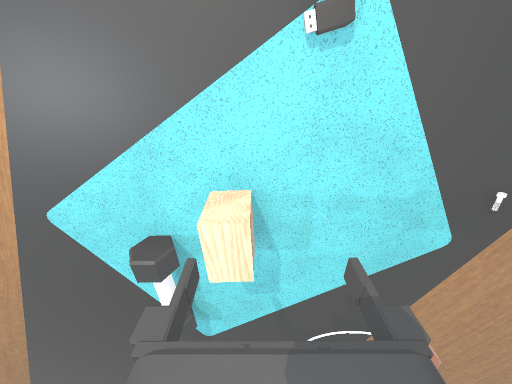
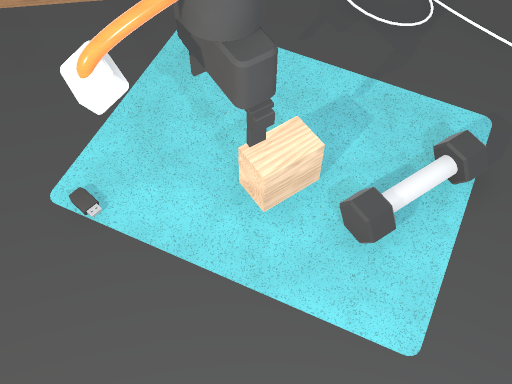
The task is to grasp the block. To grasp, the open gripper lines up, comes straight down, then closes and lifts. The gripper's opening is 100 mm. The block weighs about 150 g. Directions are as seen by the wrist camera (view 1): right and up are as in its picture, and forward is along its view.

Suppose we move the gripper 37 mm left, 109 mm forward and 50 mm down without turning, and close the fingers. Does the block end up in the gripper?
No.

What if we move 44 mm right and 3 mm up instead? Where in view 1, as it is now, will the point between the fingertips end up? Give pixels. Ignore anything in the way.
[336, 263]

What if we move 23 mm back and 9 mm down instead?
[275, 298]

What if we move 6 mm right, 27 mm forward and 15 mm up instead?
[276, 236]

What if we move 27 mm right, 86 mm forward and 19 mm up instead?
[290, 221]

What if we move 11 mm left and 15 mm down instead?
[255, 290]

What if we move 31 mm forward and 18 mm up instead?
[269, 232]

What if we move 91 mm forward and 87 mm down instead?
[265, 315]

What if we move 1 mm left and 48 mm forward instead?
[266, 248]
